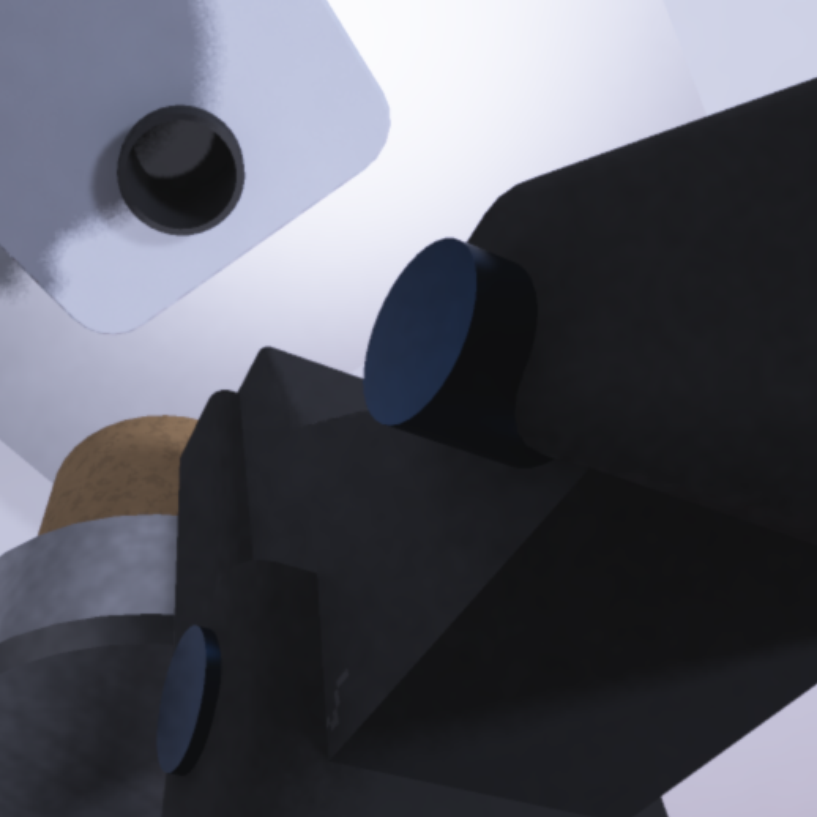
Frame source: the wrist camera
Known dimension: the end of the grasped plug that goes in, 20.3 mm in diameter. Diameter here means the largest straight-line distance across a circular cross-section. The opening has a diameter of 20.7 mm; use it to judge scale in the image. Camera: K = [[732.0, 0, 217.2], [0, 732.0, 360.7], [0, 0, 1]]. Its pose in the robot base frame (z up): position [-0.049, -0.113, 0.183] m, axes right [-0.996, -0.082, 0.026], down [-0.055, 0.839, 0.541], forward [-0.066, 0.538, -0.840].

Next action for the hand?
It's lined up and straight, so guide it straight in.
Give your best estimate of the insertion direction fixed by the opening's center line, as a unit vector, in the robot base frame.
[0.00, 0.00, -1.00]
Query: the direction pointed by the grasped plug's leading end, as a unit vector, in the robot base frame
[0.00, 0.00, -1.00]
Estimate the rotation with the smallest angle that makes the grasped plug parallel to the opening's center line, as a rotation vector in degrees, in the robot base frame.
[0, 0, 0]
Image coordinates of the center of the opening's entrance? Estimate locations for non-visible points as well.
[181, 176]
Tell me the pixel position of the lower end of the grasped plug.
[164, 504]
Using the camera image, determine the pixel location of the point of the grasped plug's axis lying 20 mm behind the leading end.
[154, 726]
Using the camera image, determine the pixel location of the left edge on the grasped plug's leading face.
[52, 500]
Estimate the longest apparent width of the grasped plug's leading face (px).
223 px
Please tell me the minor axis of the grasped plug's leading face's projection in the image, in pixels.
164 px
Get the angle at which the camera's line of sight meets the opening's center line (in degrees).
19°
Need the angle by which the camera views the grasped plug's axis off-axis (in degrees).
44°
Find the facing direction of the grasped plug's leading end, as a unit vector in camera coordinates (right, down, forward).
[-0.03, -0.54, 0.84]
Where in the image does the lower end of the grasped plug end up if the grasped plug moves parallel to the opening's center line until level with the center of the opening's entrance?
[181, 176]
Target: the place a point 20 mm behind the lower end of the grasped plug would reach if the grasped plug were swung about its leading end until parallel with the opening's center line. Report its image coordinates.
[153, 726]
